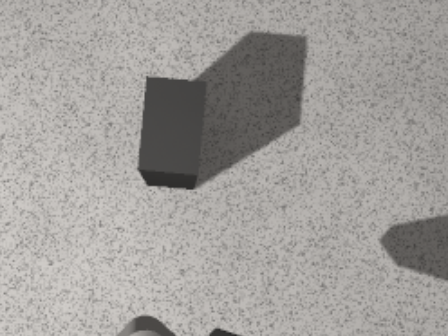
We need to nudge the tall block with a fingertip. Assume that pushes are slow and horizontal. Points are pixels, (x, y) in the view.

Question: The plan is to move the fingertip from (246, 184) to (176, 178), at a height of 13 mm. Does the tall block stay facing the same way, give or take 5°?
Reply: No.
